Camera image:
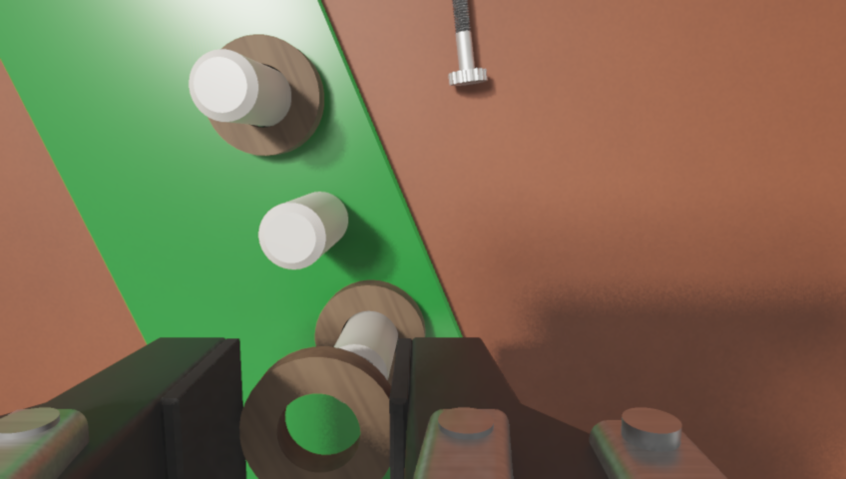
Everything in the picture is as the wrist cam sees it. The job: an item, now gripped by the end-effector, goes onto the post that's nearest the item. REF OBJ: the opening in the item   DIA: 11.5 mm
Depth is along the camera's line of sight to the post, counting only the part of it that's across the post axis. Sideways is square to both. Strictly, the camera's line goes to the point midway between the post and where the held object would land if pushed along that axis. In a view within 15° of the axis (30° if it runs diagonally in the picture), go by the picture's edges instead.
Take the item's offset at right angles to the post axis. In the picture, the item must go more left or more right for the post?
More right
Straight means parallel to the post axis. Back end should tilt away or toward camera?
away
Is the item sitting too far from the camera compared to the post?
Yes
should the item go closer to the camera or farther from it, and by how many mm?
closer to the camera, 2.3 mm
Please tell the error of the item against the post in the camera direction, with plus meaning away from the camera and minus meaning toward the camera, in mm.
+2.3 mm
